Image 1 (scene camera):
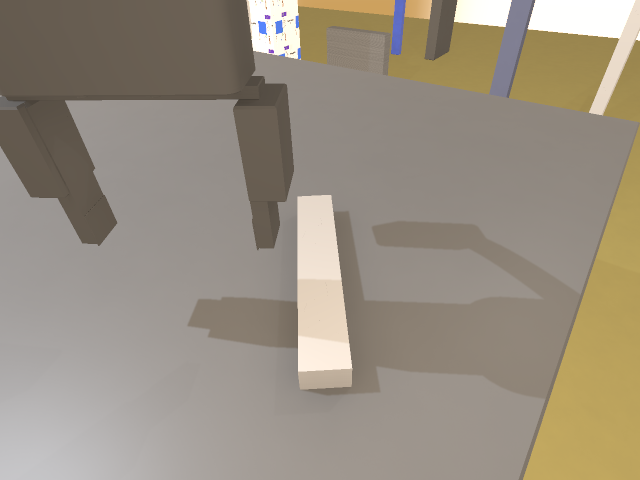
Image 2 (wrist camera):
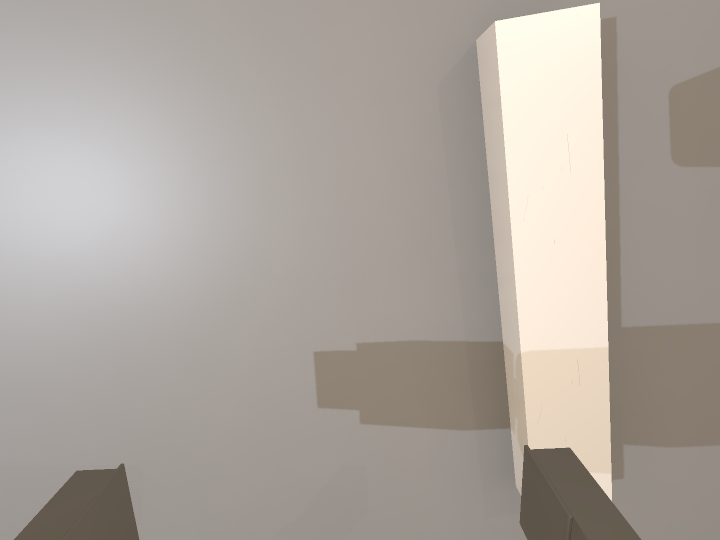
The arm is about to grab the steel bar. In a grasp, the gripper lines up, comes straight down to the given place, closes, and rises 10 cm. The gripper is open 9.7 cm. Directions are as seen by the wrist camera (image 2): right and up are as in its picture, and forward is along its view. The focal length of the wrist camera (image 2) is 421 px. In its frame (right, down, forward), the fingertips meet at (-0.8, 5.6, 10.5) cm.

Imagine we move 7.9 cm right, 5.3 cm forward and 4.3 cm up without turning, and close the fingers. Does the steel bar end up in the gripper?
Yes

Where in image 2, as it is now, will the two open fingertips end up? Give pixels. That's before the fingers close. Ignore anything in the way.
(420, 308) and (678, 297)
